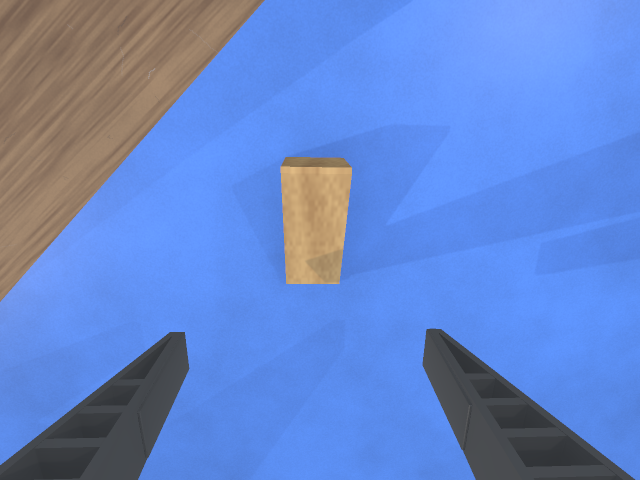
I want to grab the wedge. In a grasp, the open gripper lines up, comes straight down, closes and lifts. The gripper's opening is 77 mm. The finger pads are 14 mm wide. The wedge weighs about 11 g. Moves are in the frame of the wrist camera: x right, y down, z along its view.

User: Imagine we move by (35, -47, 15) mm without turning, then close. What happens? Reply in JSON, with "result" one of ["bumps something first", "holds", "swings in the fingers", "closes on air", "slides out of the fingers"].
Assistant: {"result": "bumps something first"}

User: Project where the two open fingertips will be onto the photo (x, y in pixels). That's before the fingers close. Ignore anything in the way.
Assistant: (299, 208) and (508, 208)

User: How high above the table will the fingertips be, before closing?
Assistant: 13 mm

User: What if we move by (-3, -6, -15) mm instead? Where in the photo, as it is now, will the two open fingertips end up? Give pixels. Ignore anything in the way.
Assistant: (159, 346) and (429, 342)

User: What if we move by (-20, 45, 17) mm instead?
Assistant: (149, 458) and (358, 453)

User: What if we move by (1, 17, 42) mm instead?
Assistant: (224, 361) and (400, 358)

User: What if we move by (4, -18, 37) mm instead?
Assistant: (228, 281) and (409, 280)

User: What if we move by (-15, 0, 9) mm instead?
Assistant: (152, 343) and (373, 340)

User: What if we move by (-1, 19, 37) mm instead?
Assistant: (215, 369) and (396, 366)
